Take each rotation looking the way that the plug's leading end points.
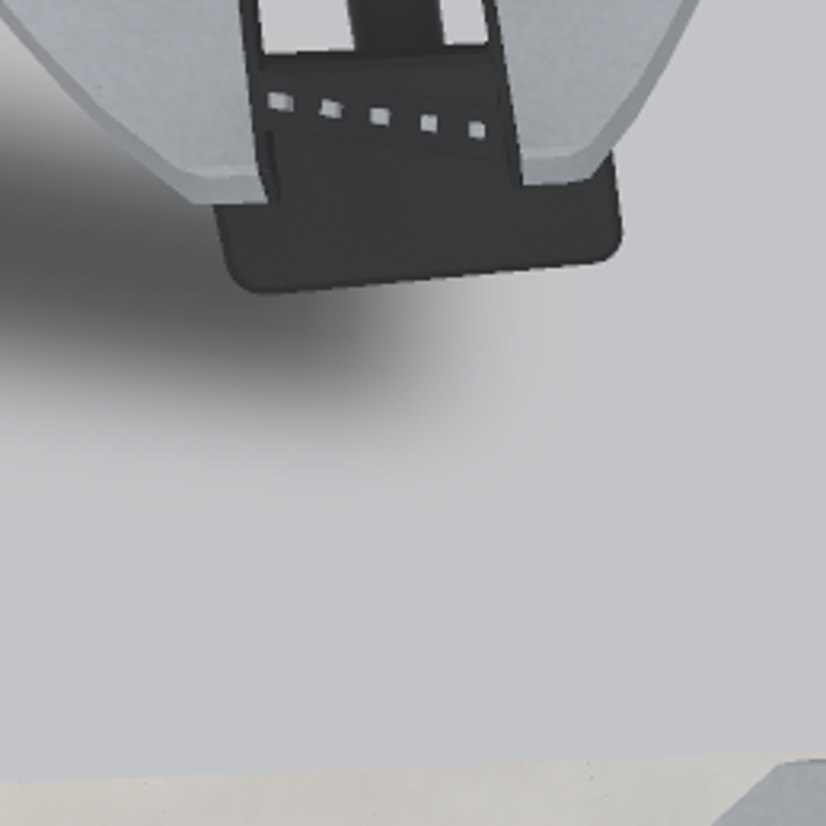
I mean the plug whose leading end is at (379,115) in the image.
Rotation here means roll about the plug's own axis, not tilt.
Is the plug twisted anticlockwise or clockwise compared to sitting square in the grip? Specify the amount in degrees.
12° anticlockwise

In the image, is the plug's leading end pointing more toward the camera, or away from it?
Toward
